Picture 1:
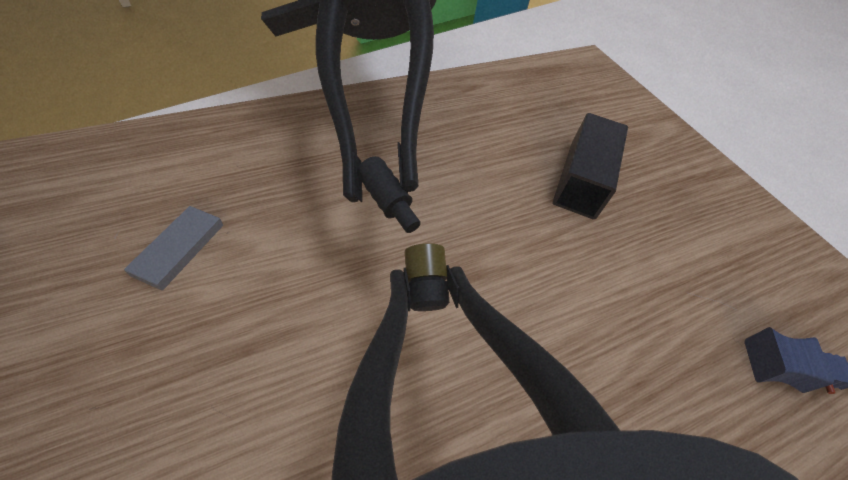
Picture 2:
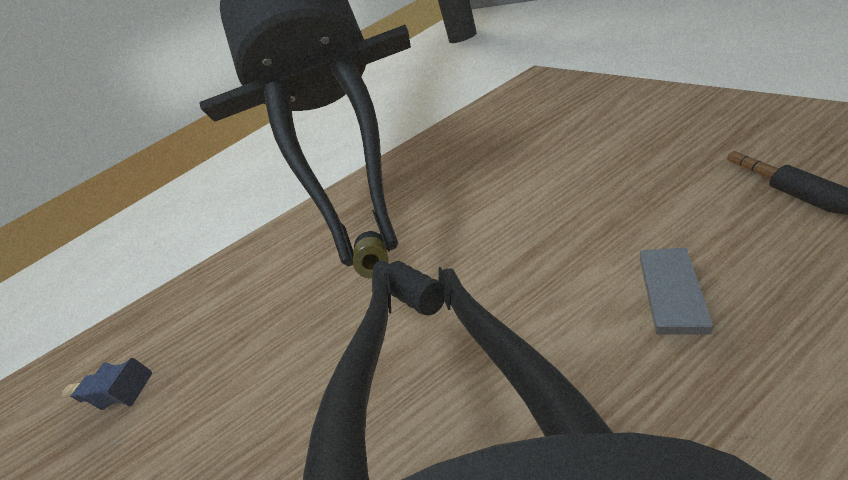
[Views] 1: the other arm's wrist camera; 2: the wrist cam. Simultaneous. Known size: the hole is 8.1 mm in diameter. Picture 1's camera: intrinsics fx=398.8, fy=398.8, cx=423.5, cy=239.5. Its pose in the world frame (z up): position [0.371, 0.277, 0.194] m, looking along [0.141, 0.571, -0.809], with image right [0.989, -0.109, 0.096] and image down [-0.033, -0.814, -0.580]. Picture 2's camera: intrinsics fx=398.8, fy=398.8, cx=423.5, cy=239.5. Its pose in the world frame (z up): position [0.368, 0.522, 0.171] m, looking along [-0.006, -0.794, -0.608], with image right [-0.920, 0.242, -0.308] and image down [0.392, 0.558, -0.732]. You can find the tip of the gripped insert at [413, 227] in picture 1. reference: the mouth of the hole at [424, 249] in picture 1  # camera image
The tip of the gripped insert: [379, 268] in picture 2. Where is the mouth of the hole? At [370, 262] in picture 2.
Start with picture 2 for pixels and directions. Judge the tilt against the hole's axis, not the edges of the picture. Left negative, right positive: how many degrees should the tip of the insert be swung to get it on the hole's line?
29.9°
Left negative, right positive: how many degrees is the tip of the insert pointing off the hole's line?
-29.9°
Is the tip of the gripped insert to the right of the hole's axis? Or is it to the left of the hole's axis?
right
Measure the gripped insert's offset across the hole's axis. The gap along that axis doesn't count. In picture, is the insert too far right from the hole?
Yes
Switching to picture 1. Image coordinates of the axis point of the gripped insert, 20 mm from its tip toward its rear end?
[389, 194]
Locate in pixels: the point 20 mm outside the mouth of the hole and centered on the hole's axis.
[421, 205]
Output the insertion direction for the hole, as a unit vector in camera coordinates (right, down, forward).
[0.08, 0.95, -0.31]
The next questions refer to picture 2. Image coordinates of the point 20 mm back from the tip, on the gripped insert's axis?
[405, 283]
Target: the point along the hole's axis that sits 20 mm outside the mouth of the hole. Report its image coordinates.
[371, 279]
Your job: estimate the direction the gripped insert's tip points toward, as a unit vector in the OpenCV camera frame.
[-0.62, -0.26, 0.75]
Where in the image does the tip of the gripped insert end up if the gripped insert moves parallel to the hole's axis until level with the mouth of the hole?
[379, 260]
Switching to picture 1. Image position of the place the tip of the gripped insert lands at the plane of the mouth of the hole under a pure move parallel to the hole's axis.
[415, 250]
